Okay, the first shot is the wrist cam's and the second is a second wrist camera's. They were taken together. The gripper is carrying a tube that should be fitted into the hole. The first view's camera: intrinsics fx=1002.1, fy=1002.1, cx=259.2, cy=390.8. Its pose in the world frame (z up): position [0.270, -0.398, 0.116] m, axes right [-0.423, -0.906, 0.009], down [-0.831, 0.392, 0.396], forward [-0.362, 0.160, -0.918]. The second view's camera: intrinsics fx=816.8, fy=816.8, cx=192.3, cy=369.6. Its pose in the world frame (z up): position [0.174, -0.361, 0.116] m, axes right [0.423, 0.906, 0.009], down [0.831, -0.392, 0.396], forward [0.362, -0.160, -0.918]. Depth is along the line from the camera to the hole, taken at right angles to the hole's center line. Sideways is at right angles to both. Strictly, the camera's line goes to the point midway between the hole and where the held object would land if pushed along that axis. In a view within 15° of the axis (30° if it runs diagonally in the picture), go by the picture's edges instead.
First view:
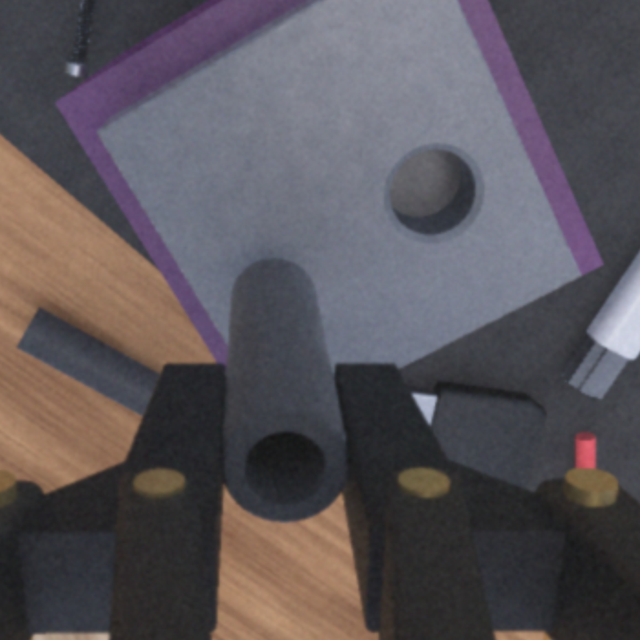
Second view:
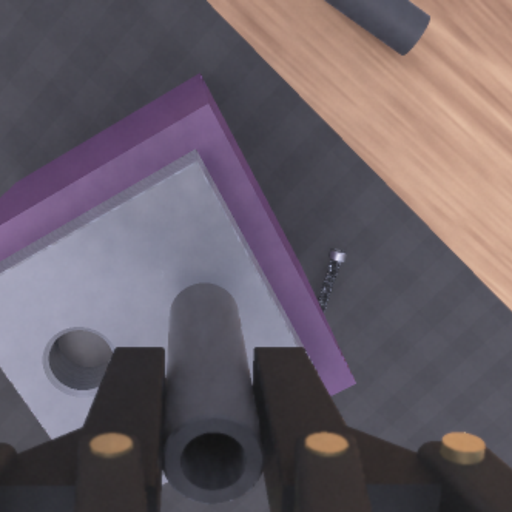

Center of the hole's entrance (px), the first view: x=434, y=194
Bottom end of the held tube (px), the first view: x=273, y=300
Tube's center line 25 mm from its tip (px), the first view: x=277, y=358
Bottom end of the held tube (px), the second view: x=204, y=316
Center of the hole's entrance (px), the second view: x=80, y=362
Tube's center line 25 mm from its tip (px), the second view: x=207, y=366
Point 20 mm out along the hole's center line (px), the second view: x=68, y=403
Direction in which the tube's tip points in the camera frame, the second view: [-0.01, -0.40, 0.92]
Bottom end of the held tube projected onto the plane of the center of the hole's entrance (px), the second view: x=203, y=298
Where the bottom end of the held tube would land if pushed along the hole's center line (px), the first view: x=272, y=279

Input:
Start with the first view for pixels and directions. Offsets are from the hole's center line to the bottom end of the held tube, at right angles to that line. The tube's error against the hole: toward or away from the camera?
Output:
Away

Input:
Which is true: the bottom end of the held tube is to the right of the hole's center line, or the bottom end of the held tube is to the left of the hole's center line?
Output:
Left
